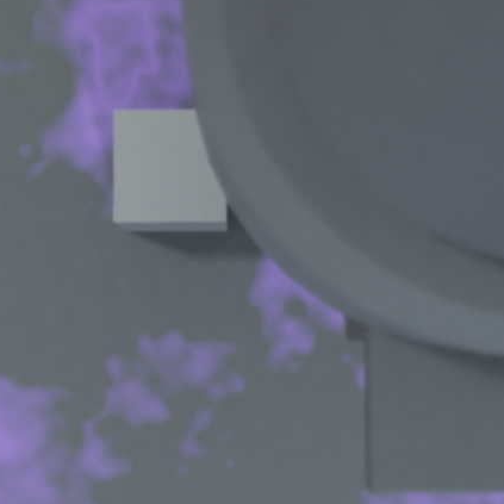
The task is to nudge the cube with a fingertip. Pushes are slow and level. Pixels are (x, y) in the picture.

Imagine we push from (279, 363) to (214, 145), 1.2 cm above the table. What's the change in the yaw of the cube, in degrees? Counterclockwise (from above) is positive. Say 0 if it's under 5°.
60
